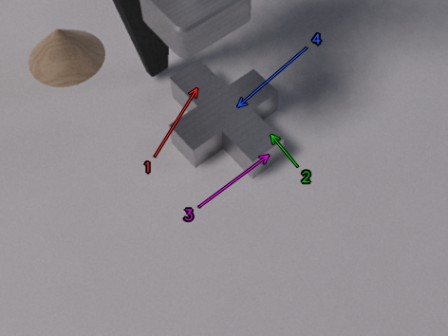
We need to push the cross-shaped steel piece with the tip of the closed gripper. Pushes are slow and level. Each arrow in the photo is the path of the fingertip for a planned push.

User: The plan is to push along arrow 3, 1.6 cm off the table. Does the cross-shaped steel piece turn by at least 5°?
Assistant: Yes
